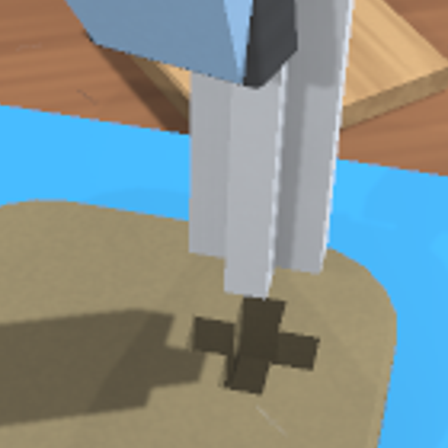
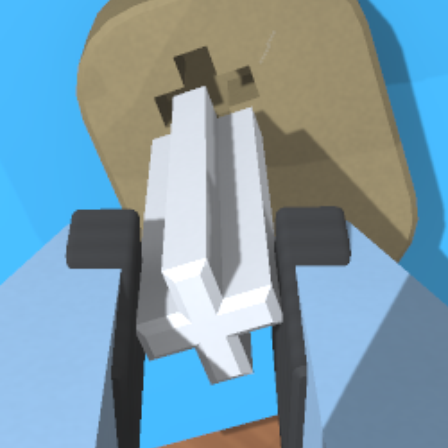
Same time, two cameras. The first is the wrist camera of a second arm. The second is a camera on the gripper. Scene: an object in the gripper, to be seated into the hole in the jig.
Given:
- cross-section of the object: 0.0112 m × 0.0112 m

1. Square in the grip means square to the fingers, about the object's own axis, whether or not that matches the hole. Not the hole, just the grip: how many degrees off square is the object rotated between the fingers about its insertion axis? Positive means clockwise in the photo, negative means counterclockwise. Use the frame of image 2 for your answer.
-18.8°
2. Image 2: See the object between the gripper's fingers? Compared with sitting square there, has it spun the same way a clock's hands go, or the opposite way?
It has spun the opposite way to a clock's hands, by 18.8°.
